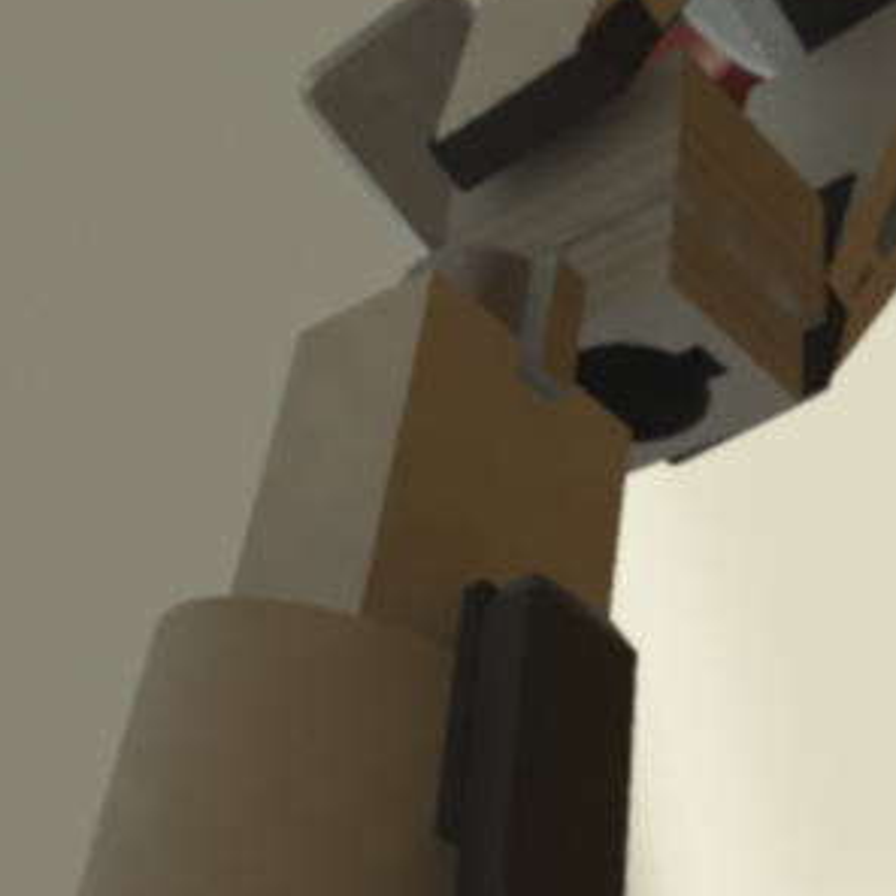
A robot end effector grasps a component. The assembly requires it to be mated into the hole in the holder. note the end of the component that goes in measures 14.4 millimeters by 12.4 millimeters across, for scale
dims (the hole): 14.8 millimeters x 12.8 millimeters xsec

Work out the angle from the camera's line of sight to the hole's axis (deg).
53

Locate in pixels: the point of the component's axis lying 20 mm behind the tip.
(444, 532)

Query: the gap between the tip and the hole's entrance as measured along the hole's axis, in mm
2.2

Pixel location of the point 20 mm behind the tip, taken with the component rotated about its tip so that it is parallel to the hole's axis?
(457, 534)

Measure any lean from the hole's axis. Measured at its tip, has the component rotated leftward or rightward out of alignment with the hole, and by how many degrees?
Rightward, 3°

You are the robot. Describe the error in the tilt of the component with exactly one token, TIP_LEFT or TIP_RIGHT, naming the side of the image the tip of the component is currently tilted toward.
TIP_RIGHT

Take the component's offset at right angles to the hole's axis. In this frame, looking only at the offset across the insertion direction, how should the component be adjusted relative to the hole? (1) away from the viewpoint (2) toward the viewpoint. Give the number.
1

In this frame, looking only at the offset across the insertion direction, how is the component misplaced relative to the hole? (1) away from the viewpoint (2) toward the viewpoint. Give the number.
2

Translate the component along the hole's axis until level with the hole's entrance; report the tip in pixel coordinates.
(490, 277)

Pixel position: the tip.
(487, 301)

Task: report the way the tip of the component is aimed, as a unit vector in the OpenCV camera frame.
[0.04, -0.85, 0.53]

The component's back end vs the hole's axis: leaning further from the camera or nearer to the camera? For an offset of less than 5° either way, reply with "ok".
ok

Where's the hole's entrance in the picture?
(628, 395)
